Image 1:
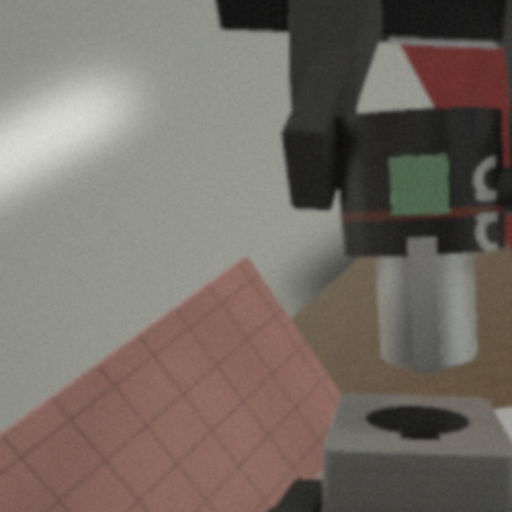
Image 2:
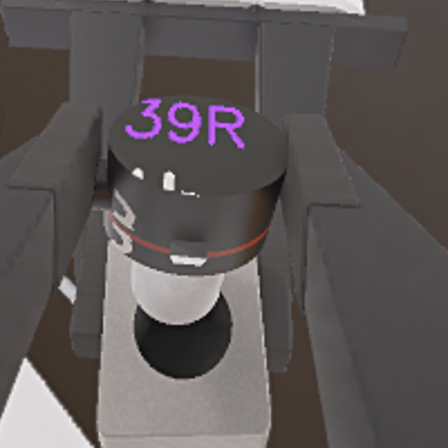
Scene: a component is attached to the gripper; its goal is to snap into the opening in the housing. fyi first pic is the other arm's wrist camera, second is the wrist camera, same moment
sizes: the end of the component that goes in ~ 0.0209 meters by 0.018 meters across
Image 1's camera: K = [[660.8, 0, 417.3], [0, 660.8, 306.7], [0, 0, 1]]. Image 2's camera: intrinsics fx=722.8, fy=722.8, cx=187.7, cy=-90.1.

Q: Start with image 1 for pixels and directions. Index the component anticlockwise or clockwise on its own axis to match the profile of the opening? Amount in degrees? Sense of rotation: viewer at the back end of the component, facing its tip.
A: anticlockwise, 4°

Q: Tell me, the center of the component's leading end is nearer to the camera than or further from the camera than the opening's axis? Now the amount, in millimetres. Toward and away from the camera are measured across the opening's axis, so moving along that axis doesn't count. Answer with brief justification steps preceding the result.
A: Image 1: tip at x=429, y=356, opening at x=417, y=419
Image 2: tip at x=175, y=279, opening at x=183, y=323
Let g be the gap along the axis, d the offset away from image 1's camera, and s the offset to the right in image 1
s ≈ 1.7 mm
In image 1 it looks 11.7 mm out along the axis: 0.96 g + 0.27 d = 11.7
In image 2 it looks 7.6 mm out along the axis: 0.35 g - 0.94 d + 0.02 s = 7.6
Solving: g = 13.1 mm, d = -3.2 mm
Final answer: nearer, 3.2 mm

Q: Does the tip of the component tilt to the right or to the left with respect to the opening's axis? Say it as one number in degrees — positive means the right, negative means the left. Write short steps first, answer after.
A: Tip at x=429, y=356
30 mm back along its center line: x=421, y=195
If it were straight, that would be at x=436, y=195
The difference has a component of 14.7 px to the left
At about 5.5 px/mm, that's 14.7 / 5.5 = 2.7 mm
Its back end leans asin(2.7 / 30) = 5° that way, so its tip points to the right
Final answer: 5

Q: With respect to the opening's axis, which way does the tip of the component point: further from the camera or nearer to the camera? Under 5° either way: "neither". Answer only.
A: neither

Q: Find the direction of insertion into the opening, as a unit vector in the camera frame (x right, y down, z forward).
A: [-0.04, 0.99, 0.11]

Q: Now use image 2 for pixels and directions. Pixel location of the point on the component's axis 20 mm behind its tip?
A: x=185, y=223

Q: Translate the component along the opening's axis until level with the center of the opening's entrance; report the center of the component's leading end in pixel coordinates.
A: x=175, y=306

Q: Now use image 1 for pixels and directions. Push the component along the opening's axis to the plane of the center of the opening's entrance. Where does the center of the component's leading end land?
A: x=426, y=424

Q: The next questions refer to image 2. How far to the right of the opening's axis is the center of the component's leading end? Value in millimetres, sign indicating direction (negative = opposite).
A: -1.5

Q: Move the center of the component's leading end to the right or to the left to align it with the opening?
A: right
